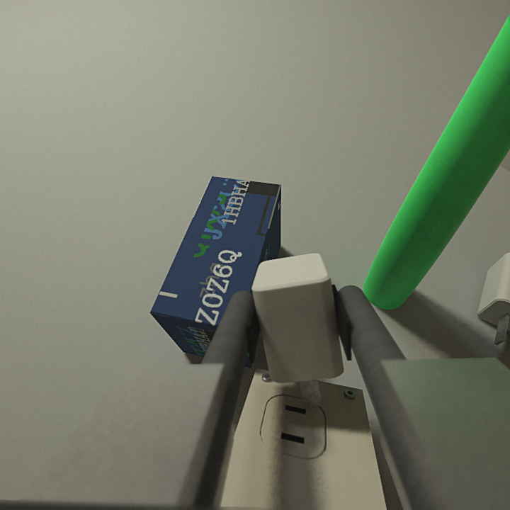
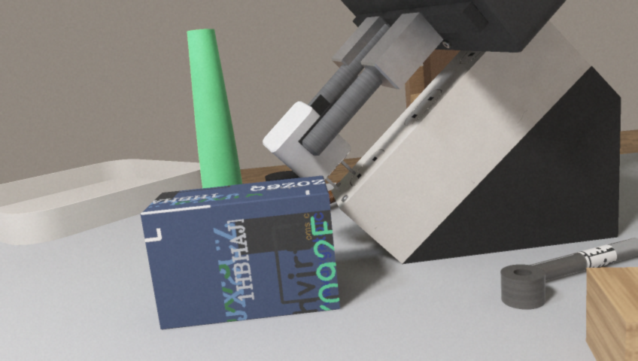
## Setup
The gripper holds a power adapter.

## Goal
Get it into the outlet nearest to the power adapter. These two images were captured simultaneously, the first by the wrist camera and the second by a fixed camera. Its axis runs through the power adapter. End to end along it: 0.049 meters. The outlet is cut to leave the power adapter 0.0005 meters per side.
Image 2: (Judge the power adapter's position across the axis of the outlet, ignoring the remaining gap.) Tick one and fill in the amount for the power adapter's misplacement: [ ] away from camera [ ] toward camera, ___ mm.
Away from camera, 5.8 mm

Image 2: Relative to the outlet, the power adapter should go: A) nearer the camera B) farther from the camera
A

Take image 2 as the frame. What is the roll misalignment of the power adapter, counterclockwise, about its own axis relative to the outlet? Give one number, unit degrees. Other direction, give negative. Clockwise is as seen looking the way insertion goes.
6

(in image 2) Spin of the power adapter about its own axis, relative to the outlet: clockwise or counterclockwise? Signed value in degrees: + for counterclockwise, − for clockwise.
6

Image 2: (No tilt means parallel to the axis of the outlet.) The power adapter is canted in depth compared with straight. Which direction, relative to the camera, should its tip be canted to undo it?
Toward the camera
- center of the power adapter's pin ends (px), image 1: (311, 393)
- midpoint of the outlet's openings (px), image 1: (294, 423)
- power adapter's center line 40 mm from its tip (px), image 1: (294, 294)
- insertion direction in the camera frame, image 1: [-0.09, 0.96, 0.26]
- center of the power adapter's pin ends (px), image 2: (346, 181)
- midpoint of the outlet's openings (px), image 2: (366, 167)
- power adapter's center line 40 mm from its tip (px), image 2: (297, 136)
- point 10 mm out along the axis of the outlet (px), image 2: (353, 155)
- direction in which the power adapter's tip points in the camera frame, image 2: [0.66, 0.59, 0.47]
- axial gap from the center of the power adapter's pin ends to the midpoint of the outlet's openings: 2.2 mm
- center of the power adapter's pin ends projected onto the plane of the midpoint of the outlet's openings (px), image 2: (348, 183)
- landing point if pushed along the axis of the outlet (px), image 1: (311, 398)
